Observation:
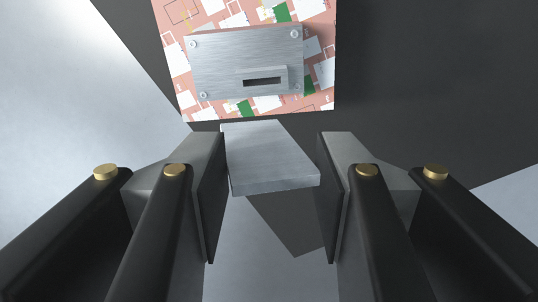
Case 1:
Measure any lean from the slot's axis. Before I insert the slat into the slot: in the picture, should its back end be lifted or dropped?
Dropped
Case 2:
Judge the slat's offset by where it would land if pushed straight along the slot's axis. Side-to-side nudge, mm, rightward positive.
3.7 mm
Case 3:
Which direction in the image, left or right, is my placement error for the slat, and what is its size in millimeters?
Left, 3.7 mm
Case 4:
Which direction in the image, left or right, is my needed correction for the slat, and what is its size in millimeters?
Right, 3.7 mm
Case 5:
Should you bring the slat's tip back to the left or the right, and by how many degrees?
The right, 13°
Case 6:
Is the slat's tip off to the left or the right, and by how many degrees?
The left, 13°
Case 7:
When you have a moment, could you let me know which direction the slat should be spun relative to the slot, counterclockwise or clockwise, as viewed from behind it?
Counterclockwise
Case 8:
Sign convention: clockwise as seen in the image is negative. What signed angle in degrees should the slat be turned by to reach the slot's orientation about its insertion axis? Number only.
5
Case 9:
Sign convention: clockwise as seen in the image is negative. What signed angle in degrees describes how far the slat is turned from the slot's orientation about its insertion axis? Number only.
-5
